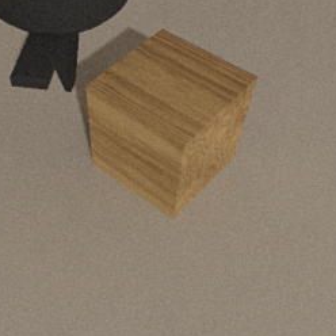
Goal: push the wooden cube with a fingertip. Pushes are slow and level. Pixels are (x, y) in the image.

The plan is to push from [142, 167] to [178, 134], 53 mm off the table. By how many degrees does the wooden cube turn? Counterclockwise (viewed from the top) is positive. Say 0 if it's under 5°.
13
